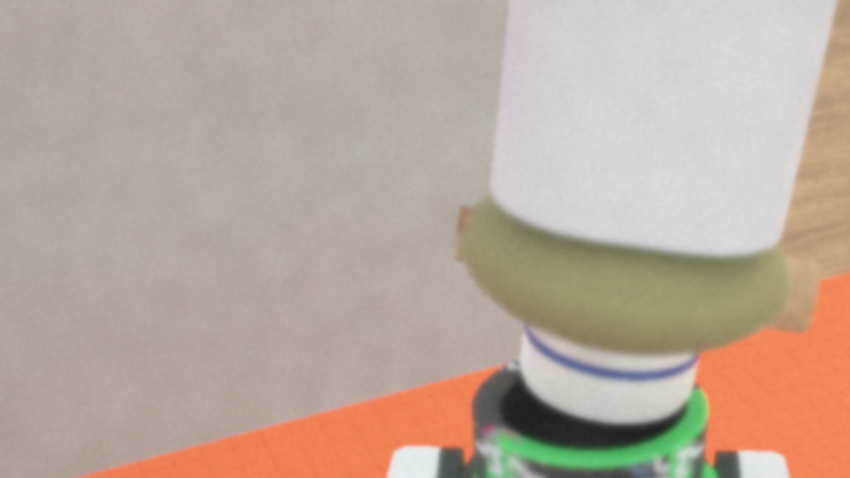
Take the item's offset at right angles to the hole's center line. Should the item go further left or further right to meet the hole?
left

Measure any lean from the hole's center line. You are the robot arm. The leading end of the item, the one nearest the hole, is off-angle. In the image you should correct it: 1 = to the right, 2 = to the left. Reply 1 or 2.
1

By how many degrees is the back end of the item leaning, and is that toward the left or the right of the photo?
8°, toward the right.

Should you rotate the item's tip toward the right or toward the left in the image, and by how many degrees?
Toward the right, 8°

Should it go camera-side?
Yes.

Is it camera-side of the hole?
No.
